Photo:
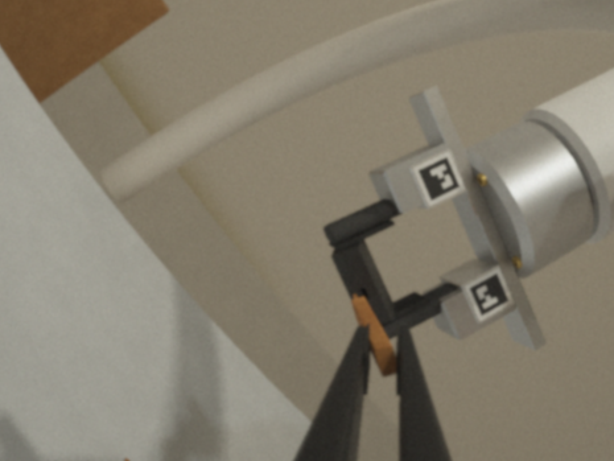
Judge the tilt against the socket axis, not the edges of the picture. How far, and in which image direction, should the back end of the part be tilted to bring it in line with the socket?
9° to the left

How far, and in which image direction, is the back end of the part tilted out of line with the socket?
9° to the right

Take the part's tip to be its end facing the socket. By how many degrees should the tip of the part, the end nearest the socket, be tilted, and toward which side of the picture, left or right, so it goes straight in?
9° to the right

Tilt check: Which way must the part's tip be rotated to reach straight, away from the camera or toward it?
The tip must be rotated 7° toward the camera.

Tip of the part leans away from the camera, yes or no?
Yes

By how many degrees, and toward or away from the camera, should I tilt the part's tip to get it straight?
7 degrees, toward the camera.

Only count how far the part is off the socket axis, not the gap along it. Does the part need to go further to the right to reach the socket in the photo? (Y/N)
Y

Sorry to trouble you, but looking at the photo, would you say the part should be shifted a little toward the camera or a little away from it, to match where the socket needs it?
toward

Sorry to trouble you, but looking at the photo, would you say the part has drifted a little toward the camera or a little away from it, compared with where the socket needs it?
away

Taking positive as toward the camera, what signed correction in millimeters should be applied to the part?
+1.7 mm
